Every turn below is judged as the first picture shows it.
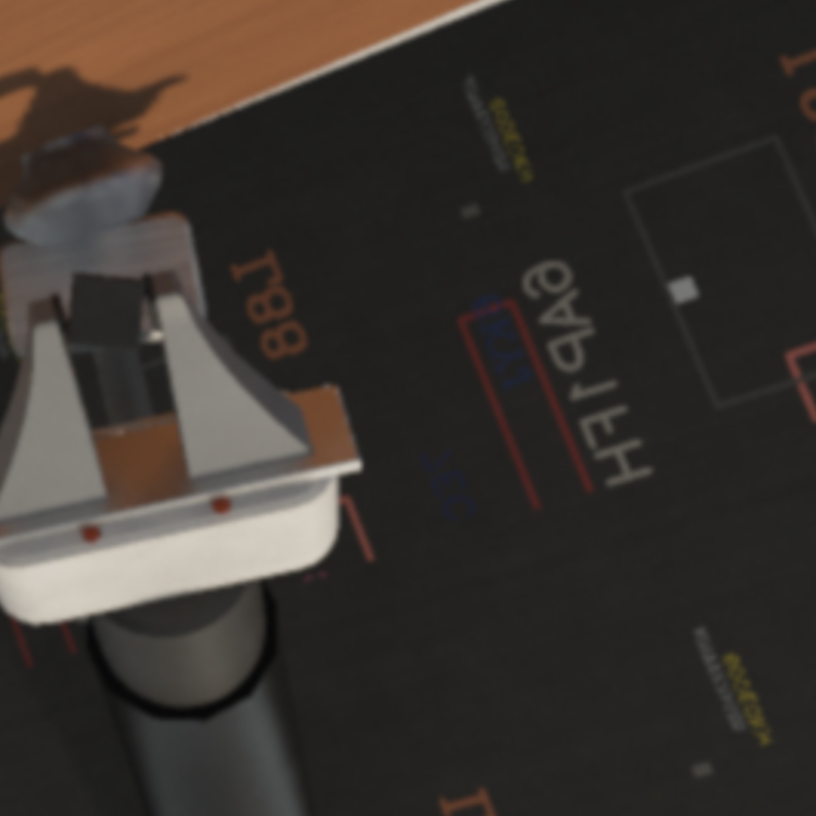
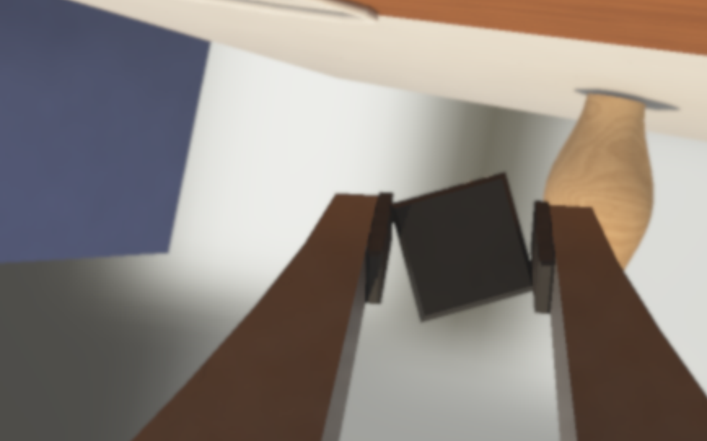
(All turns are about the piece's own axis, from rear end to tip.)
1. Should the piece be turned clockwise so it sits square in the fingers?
no
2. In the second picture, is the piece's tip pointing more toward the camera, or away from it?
away
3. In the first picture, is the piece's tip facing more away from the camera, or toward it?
toward
